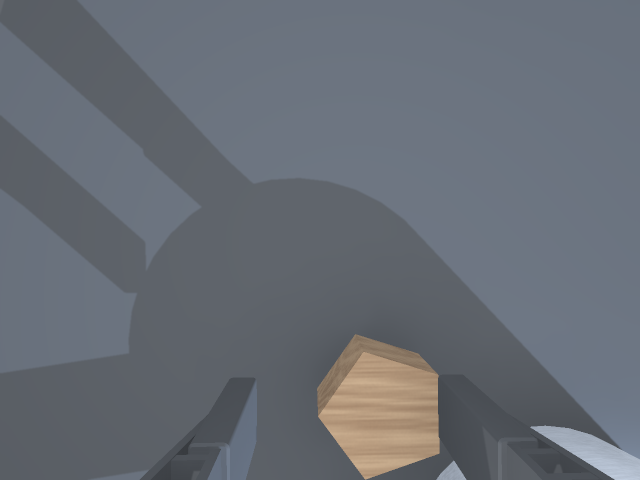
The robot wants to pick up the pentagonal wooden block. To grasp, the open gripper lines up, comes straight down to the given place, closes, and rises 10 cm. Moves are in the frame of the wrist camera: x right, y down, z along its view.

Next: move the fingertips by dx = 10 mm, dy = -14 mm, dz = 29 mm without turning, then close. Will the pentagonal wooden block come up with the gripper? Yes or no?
Yes

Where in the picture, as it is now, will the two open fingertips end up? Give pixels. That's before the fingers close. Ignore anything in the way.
(296, 338) and (441, 336)

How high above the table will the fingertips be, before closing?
3 mm
